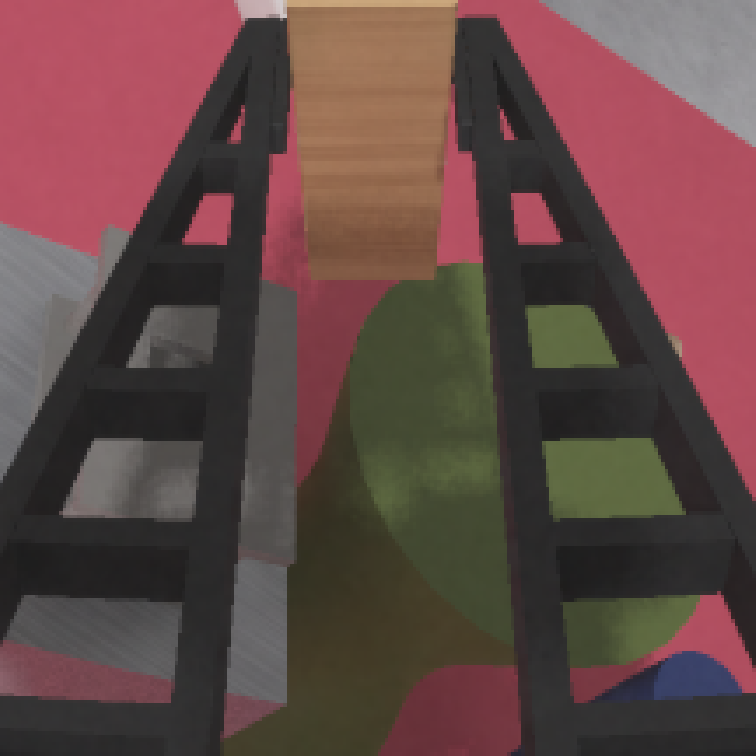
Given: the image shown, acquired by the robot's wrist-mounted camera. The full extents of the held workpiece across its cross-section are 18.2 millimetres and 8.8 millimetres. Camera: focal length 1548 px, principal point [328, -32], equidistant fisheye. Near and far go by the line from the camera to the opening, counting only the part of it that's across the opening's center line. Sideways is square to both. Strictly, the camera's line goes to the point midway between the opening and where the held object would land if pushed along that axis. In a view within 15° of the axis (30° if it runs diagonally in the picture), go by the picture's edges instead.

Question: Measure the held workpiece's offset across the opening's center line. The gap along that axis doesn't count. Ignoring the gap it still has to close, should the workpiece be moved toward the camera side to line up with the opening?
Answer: Yes
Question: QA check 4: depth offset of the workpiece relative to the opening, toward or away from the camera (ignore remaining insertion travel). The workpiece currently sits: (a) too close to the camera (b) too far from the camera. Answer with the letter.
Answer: b
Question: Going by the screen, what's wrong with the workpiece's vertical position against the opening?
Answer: It's low
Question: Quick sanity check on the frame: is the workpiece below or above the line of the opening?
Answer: Below
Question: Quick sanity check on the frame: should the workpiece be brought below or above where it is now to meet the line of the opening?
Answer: Above
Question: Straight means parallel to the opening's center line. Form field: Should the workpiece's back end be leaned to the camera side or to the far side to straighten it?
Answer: The back end should be leaned 30.3° to the far side.
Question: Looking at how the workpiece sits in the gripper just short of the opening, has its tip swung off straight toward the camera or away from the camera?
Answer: Its tip has swung 30.3° away from the camera.
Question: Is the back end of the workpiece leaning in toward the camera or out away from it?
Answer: toward
